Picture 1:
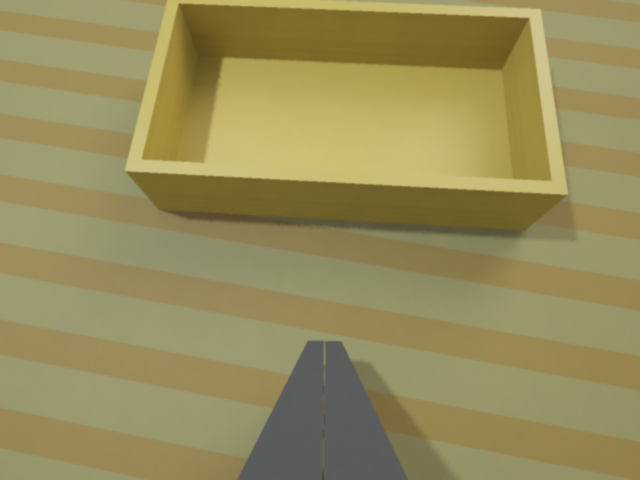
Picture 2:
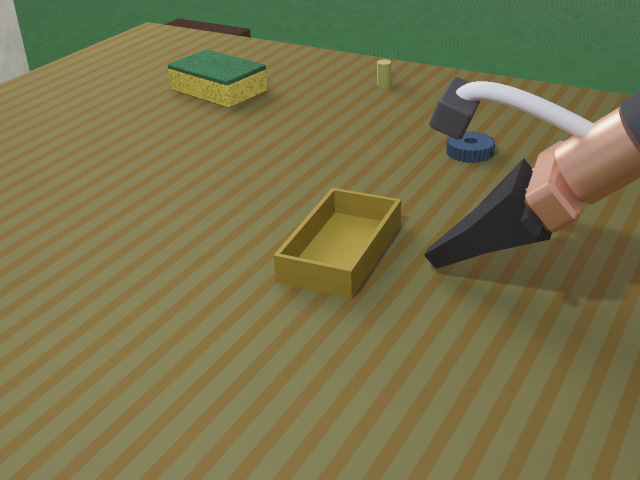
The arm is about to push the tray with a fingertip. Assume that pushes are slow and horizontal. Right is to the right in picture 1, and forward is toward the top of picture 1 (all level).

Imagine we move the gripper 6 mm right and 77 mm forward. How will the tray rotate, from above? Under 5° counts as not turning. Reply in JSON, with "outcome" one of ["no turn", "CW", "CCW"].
{"outcome": "no turn"}

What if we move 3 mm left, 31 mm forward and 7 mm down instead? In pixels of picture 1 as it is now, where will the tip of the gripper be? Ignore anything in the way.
(314, 261)

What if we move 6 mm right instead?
(344, 359)
